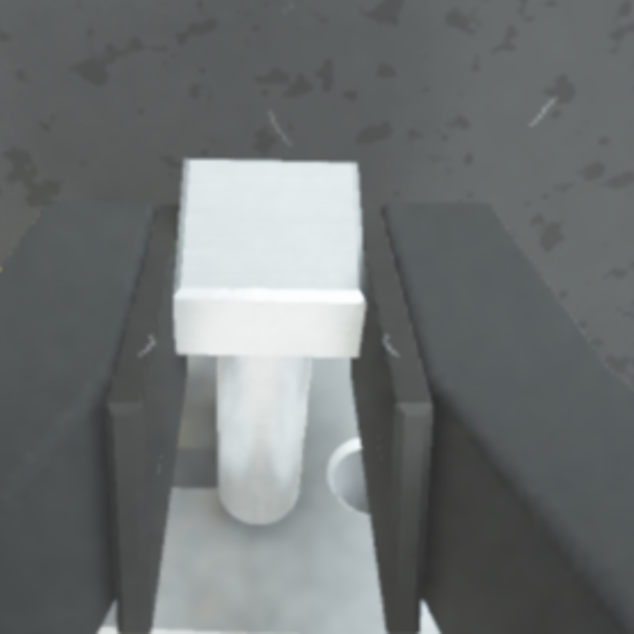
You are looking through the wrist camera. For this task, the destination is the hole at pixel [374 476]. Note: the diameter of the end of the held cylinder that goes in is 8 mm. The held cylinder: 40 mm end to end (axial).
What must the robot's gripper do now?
Swing the held cylinder's rear end 7 deg away from the camera, pivoting on its tip. Move the held cylinder 11 mm right and 5 mm away from the camera. Then guide it straight in.
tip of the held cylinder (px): [258, 487]
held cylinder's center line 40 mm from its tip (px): [270, 222]
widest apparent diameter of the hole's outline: 82 px
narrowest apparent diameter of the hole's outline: 66 px
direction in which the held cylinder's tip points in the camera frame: [-0.03, 0.68, 0.73]
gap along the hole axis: 2 mm
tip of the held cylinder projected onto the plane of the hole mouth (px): [257, 498]
